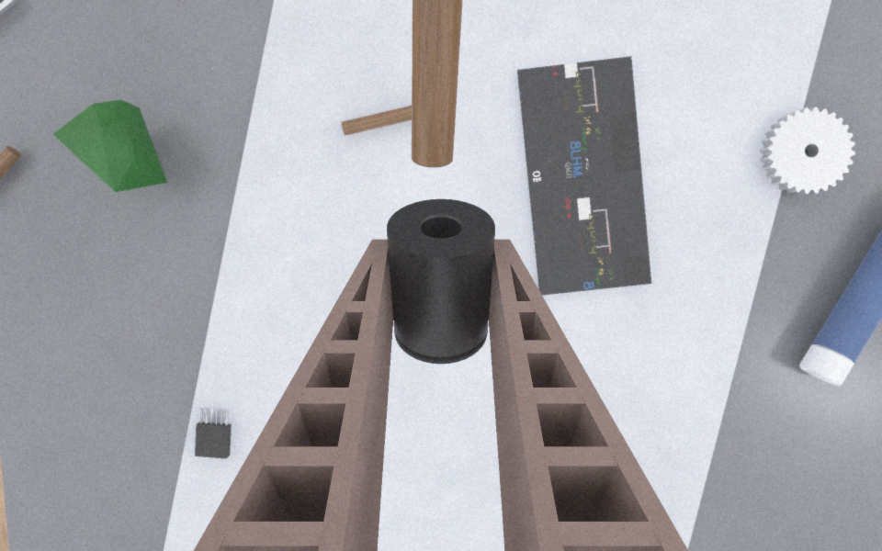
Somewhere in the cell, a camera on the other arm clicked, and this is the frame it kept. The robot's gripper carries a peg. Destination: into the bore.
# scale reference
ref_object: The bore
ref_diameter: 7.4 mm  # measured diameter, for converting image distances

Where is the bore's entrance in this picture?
(441, 225)
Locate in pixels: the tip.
(432, 157)
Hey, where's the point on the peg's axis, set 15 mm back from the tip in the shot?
(435, 60)
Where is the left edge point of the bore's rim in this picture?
(420, 226)
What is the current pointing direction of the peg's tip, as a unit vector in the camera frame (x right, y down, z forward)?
[-0.04, 0.78, 0.63]
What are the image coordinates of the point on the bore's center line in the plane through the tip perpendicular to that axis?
(441, 146)
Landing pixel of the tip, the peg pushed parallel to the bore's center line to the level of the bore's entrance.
(433, 239)
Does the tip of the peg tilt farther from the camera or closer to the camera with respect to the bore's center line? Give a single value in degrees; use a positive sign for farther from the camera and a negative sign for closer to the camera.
1
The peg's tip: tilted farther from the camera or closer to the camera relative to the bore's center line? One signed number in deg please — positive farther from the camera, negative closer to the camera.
1
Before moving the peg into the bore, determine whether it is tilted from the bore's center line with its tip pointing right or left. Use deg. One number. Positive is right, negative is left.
-2
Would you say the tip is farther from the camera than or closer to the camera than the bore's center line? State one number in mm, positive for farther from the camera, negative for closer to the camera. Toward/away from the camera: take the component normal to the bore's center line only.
-4
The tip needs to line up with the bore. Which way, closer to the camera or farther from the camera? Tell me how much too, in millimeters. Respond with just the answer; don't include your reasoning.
4 mm farther
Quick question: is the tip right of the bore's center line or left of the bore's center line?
left
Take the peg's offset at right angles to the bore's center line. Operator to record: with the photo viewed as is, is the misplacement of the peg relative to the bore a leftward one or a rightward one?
Leftward
